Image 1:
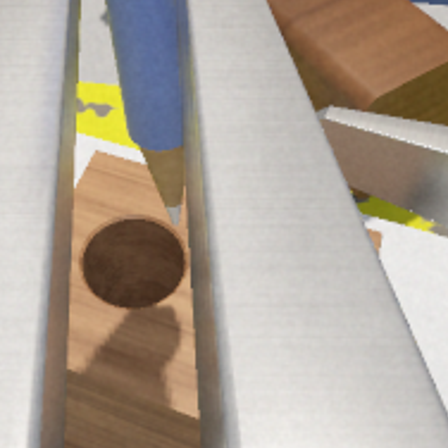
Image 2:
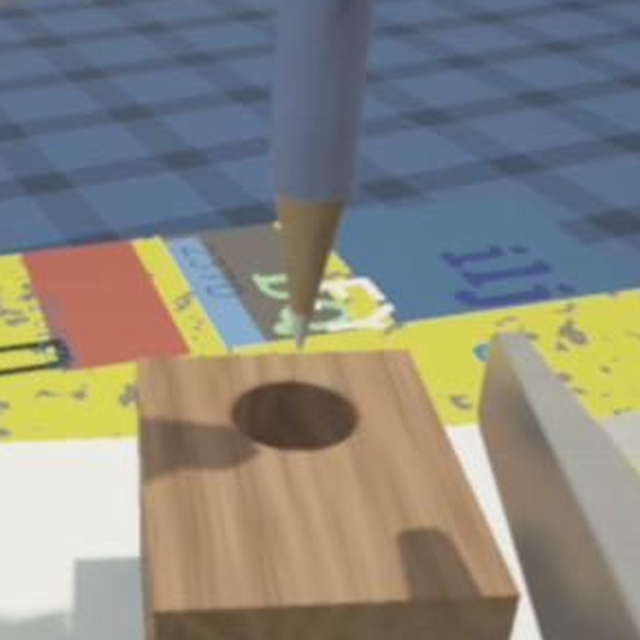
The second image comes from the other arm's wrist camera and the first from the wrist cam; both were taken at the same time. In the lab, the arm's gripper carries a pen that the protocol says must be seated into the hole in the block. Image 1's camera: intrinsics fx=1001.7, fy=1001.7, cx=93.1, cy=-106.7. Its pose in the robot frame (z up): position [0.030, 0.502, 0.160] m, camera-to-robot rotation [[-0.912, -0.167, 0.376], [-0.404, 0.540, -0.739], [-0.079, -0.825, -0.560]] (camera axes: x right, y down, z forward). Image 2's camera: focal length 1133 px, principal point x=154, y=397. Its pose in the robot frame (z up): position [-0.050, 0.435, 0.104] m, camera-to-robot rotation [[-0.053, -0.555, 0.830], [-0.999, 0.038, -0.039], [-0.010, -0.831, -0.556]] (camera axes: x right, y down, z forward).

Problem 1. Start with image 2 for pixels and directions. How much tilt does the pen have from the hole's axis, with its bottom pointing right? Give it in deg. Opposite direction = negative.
0
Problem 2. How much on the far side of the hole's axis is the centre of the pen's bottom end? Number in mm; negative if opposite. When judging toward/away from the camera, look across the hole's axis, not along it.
-9
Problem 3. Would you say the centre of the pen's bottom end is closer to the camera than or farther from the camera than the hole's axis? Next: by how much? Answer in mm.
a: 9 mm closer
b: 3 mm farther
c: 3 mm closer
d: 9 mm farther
a
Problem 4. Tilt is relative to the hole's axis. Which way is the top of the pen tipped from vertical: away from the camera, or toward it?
away
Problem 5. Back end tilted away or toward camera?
away
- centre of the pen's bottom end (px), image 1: x=175, y=222
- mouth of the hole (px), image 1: x=133, y=259
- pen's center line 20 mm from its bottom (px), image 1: x=161, y=127
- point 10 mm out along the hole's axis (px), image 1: x=129, y=221
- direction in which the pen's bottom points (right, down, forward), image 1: [0.14, 0.85, 0.51]
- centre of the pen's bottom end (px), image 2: x=298, y=348
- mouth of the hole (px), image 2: x=294, y=412
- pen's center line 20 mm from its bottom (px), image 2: x=311, y=191
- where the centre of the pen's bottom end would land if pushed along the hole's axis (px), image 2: x=291, y=450
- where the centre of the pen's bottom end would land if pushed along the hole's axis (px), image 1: x=179, y=284
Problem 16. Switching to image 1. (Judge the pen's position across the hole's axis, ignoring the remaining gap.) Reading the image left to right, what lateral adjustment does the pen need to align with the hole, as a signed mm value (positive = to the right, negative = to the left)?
-7 mm
